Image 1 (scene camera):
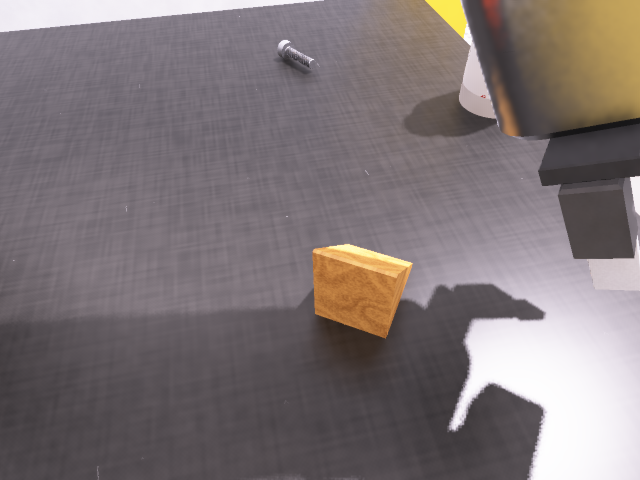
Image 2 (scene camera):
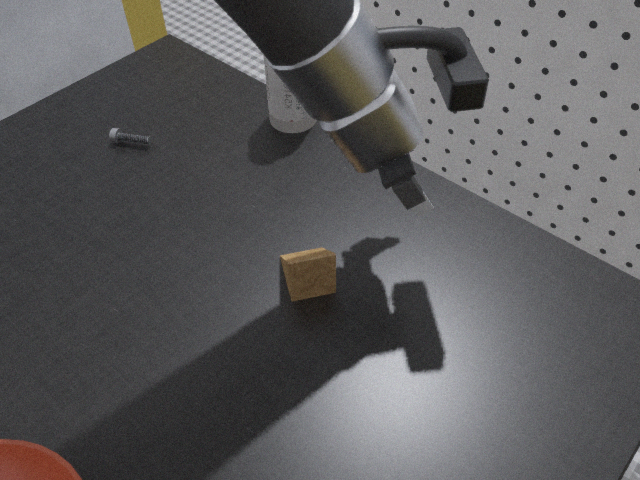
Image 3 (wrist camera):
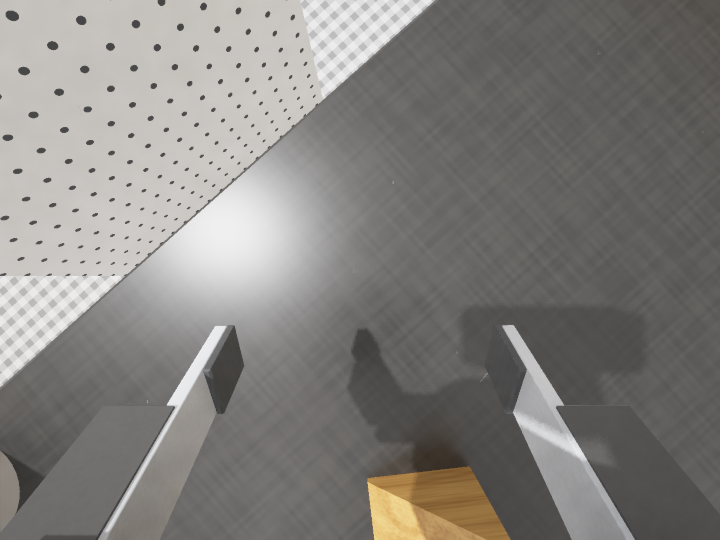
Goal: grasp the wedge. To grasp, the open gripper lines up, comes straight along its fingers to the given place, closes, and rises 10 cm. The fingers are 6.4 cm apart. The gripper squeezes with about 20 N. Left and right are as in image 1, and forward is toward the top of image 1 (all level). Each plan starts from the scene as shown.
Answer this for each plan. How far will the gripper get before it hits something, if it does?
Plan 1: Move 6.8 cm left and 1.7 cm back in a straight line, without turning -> All the way
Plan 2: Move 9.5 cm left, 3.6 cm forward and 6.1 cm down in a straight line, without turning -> About 6.7 cm
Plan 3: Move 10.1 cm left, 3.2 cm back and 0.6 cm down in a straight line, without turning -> All the way
